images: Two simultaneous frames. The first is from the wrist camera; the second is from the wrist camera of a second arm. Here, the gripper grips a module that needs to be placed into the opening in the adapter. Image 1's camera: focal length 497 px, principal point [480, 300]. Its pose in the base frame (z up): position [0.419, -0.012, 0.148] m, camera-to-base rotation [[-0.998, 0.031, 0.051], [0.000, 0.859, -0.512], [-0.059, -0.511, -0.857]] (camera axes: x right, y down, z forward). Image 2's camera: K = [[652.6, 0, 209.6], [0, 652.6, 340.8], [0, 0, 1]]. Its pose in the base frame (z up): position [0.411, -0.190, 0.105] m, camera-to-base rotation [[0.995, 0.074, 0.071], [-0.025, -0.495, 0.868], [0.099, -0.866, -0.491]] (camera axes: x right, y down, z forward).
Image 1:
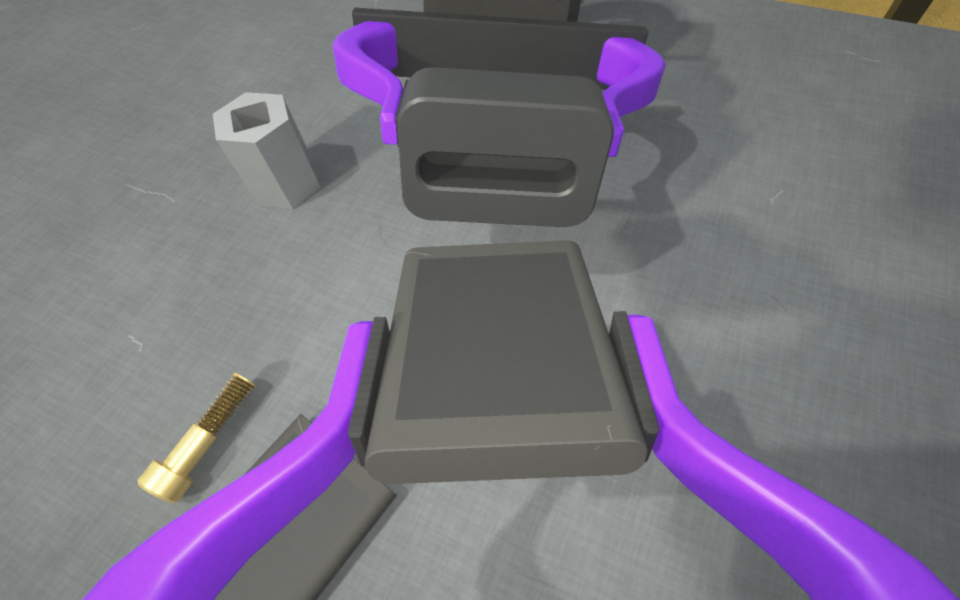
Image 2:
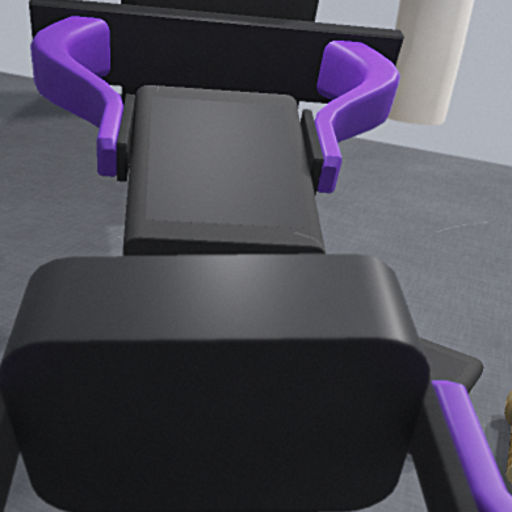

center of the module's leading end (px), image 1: [492, 259]
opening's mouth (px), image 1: [497, 174]
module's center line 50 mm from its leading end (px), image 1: [505, 452]
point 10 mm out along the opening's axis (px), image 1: [497, 197]
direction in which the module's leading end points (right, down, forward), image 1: [-0.02, -0.61, 0.80]
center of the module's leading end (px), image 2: [225, 257]
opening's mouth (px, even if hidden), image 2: [220, 355]
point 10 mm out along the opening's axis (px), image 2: [219, 313]
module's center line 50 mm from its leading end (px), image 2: [216, 109]
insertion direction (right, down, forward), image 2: [0.00, 0.67, -0.74]
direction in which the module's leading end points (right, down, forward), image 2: [0.03, 0.78, -0.62]
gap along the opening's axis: 0.0295 m
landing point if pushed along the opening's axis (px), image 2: [229, 367]
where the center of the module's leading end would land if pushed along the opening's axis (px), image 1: [491, 183]
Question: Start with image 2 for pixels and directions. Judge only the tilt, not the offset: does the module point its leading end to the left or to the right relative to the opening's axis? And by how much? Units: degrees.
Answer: right, 1 deg
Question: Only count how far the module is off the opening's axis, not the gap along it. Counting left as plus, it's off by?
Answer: -1.2 mm
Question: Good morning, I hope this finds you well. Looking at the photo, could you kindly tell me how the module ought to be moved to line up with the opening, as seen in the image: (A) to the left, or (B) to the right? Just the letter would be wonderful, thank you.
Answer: A
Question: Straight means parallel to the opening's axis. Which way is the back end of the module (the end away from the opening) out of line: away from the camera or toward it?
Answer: Toward it
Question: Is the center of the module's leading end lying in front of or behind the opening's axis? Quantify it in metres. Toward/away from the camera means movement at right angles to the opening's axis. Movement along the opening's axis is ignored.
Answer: behind, 0.0026 m
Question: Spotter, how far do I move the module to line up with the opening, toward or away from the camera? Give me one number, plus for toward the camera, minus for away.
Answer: +2.6 mm
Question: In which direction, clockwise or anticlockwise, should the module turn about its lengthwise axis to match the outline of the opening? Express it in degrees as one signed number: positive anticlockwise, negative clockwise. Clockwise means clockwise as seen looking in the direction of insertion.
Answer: -6
